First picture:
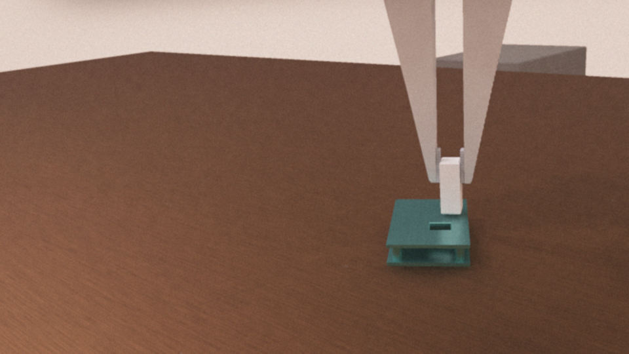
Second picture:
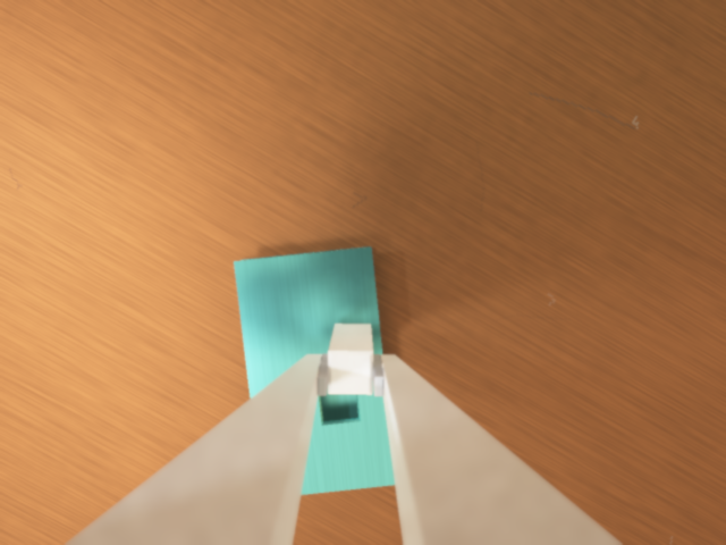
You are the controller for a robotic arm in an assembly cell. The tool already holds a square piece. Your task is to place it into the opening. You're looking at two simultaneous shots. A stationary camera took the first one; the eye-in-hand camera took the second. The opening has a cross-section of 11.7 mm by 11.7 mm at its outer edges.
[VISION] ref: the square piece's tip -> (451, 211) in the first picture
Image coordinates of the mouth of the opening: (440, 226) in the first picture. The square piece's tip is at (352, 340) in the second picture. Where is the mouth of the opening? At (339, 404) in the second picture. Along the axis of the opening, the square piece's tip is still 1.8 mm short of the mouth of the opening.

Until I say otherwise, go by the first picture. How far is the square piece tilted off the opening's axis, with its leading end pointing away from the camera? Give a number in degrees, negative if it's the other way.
3
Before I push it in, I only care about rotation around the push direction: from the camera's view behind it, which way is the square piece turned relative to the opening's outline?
Clockwise
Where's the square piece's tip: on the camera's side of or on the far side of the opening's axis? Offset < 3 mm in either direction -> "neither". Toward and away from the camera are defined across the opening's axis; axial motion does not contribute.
far side
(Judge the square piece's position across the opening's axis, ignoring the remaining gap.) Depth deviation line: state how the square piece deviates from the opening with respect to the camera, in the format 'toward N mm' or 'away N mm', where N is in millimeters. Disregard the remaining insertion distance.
away 20.7 mm
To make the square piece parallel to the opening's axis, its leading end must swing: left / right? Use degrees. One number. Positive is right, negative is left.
-1
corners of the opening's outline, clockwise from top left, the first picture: (429, 222), (450, 222), (450, 229), (429, 229)
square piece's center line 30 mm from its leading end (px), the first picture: (450, 162)
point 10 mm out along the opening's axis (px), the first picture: (439, 209)
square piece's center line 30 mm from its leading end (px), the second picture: (350, 371)
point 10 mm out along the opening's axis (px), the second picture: (337, 415)
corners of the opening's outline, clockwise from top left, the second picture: (319, 388), (355, 385), (358, 420), (323, 423)
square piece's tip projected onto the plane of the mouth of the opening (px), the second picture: (352, 339)
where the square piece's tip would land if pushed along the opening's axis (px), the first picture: (451, 214)
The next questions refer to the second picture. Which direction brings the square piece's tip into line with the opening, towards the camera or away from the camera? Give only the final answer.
away
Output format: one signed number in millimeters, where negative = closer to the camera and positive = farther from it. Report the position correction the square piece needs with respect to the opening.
21.6
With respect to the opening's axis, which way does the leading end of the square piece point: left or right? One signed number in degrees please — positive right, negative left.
0
